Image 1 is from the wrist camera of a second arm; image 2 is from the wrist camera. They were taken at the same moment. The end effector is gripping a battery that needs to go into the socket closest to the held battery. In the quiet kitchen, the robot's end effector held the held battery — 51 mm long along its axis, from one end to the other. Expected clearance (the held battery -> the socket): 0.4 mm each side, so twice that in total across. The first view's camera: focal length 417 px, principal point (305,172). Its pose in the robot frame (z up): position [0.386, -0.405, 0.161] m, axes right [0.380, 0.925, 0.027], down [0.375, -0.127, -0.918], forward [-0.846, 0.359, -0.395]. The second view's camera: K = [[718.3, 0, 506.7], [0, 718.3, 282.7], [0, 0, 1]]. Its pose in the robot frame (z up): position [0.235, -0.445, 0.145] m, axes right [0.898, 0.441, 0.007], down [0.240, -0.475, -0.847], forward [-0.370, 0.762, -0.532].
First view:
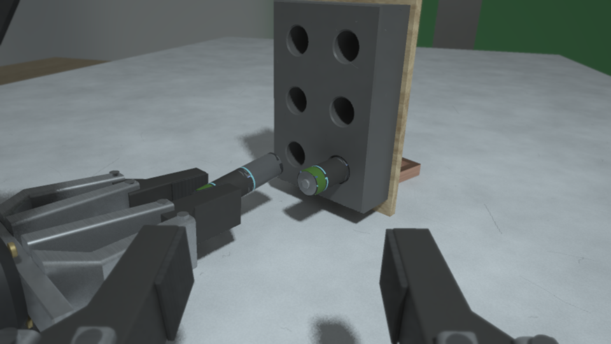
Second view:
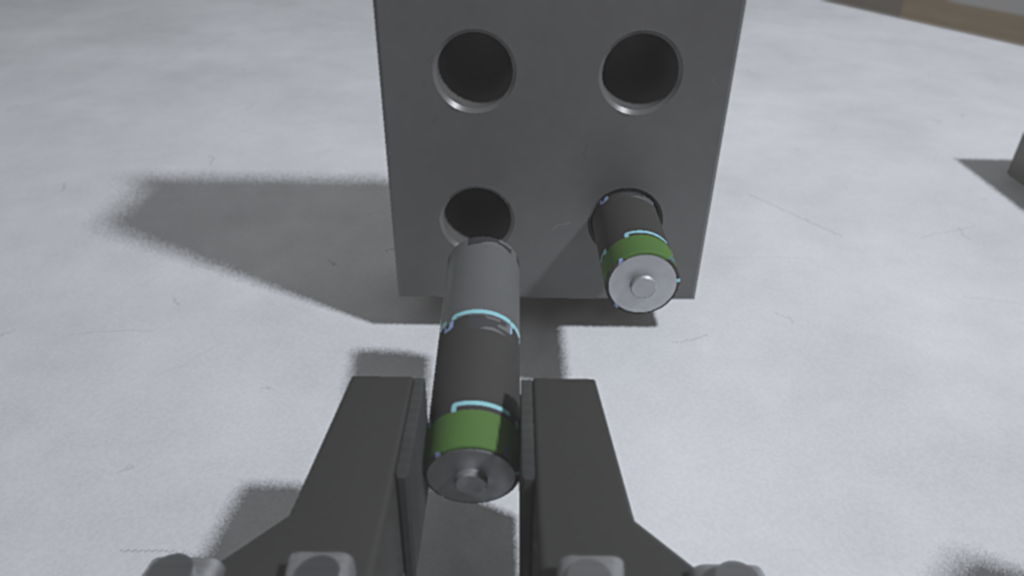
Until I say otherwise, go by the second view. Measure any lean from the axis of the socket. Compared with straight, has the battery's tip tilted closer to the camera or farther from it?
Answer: Closer to the camera.

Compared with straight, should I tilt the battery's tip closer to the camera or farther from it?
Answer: Farther from the camera.

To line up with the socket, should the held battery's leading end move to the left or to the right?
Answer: left

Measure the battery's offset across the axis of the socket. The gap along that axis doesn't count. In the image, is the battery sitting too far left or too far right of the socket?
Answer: Right
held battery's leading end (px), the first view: (274,163)
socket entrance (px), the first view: (294,154)
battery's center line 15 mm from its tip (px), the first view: (255,174)
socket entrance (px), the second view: (477,220)
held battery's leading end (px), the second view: (483,264)
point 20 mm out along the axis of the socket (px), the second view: (472,266)
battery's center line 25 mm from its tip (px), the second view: (478,354)
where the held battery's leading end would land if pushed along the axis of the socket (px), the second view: (486,220)
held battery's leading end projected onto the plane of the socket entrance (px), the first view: (297,155)

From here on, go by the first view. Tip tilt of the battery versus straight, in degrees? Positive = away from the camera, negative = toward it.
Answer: -4°

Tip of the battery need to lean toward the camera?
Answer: No

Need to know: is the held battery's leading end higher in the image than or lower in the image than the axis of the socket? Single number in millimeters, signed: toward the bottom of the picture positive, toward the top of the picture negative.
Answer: 1.1
